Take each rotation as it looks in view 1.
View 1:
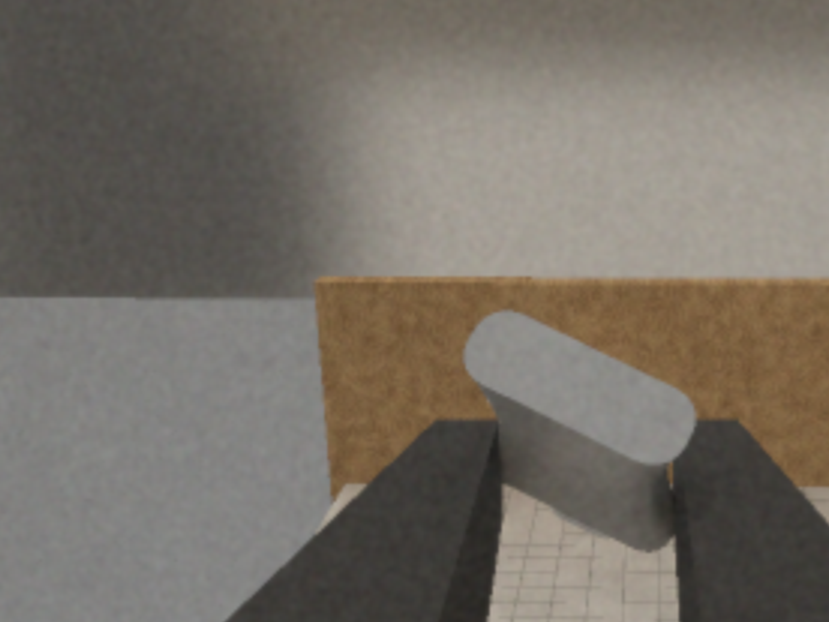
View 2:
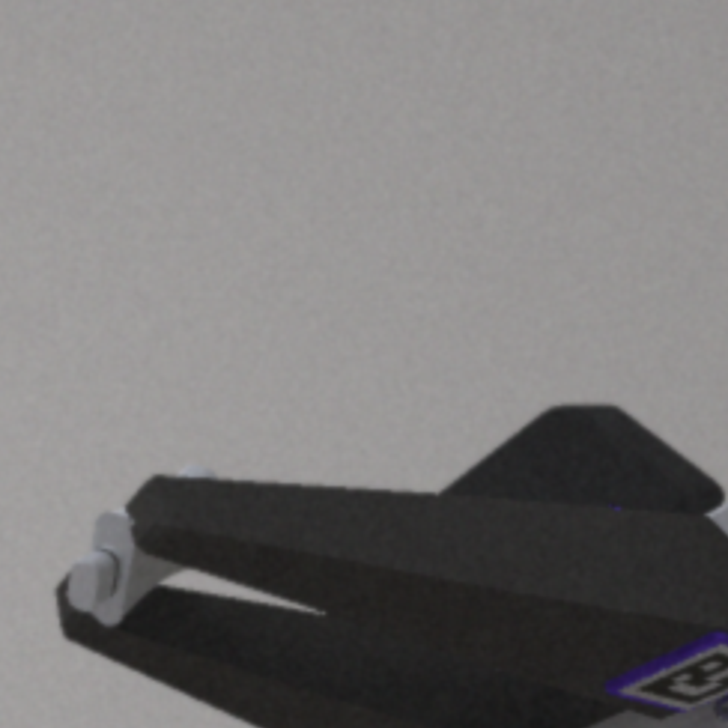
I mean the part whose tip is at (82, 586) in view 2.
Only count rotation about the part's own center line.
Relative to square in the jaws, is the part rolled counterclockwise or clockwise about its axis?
clockwise
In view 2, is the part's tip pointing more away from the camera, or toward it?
toward
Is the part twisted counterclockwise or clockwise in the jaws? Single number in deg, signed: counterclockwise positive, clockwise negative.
-28
